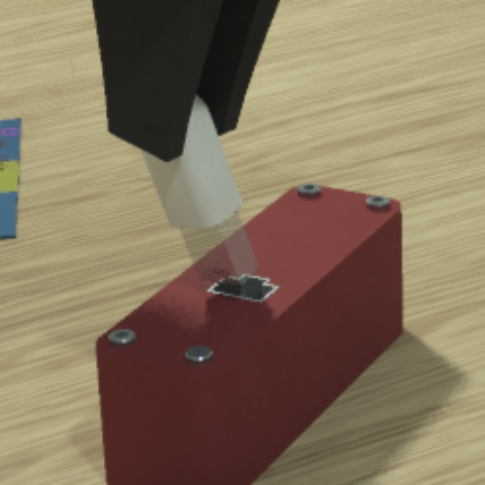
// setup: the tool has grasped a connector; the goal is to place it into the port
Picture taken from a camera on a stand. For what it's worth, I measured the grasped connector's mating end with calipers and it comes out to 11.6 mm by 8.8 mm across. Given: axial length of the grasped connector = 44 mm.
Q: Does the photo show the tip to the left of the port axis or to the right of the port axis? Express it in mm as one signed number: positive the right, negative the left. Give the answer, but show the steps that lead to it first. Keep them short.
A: Tip at x=229, y=276, port at x=243, y=288
Gap along the axis ≈ 4.6 mm
Pushed straight in, it lands at x=230, y=295
Its miss has a component of 12.7 px to the left
Scale that way ≈ 4.72 px/mm
Offset = 12.7 / 4.72 = 2.7 mm
=> -2.7

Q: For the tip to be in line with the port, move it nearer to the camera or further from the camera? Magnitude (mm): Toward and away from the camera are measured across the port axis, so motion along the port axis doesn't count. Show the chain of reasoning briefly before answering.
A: Tip at x=229, y=276, port at x=243, y=288
Gap along the axis ≈ 4.6 mm
Pushed straight in, it lands at x=230, y=295
Its miss has a component of 5.9 px nearer to the camera
Scale that way ≈ 2.09 px/mm
Offset = 5.9 / 2.09 = 2.8 mm
=> further, 2.8 mm

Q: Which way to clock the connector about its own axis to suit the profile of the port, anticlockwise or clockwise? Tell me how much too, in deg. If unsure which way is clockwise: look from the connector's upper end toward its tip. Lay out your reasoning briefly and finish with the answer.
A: Across its tip, its midline runs from x=217, y=287 to x=242, y=264
Matched to the port, that would run from x=219, y=287 to x=239, y=264
So it's rolled about 10° clockwise
=> anticlockwise, 10°

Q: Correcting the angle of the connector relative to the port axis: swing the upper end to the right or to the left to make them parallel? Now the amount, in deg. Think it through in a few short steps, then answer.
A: Tip at x=229, y=276
20 mm back along its center line: x=198, y=194
If it were straight, that would be at x=225, y=188
The difference has a component of 26.8 px to the left
At about 4.84 px/mm, that's 26.8 / 4.84 = 5.5 mm
Its upper end leans asin(5.5 / 20) = 16° that way, so its tip points to the right
=> right, 16°

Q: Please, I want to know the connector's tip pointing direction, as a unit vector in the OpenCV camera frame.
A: [0.30, 0.87, 0.38]

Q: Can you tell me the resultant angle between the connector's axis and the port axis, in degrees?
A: 16°
